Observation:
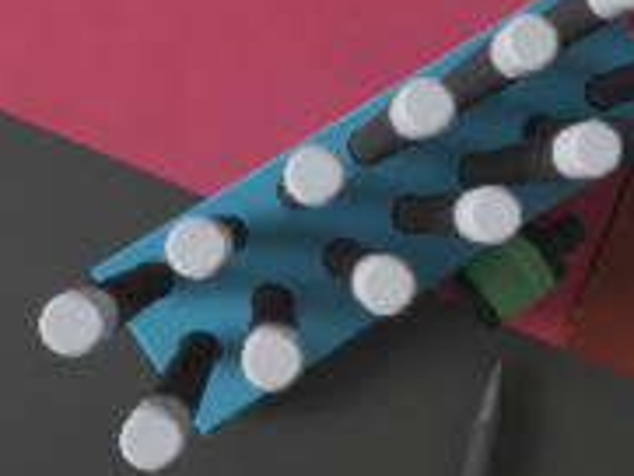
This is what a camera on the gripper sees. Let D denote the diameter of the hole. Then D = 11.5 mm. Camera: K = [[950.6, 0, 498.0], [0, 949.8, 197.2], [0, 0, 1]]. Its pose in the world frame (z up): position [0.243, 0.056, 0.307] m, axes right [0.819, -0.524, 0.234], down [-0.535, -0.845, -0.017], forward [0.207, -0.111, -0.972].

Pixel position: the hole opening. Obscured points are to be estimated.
(541,131)
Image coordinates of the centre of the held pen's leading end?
(531,136)
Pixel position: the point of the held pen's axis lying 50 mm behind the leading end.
(583,138)
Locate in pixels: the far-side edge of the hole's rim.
(557,126)
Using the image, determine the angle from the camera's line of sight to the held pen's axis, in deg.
16°
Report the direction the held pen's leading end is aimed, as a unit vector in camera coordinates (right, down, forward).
[-0.24, -0.07, 0.97]
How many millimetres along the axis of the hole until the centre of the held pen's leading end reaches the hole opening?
Hard to tell from this far: roughly 0 to 18 mm. A closer look would help.
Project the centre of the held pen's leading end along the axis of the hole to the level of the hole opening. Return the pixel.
(528,137)
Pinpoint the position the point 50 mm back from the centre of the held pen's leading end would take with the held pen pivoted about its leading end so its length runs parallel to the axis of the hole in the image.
(583,121)
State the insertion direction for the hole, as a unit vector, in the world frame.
[0.00, 0.00, -1.00]
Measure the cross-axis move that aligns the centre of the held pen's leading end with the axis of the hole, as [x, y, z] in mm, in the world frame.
[4.4, -0.5, 0.0]
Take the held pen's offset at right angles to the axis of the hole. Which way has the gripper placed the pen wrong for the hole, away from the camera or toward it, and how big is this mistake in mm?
Toward the camera, 4.4 mm.
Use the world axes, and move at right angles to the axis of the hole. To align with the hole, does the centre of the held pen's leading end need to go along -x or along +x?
+x
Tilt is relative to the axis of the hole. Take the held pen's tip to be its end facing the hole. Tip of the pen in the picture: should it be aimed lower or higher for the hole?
lower
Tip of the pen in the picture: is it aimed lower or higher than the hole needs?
higher
